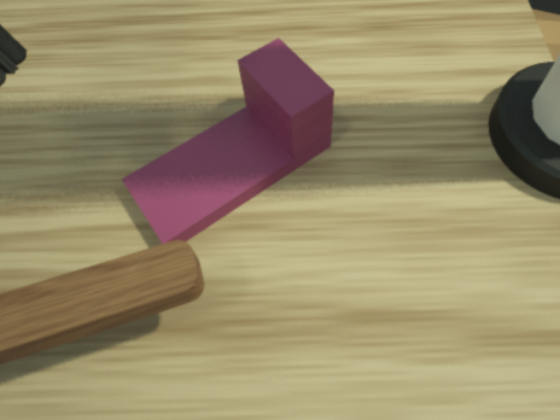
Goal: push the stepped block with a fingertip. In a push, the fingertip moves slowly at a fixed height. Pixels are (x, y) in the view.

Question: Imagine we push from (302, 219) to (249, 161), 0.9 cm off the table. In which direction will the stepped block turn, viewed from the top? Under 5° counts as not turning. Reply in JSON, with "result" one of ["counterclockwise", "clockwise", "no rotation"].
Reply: {"result": "clockwise"}
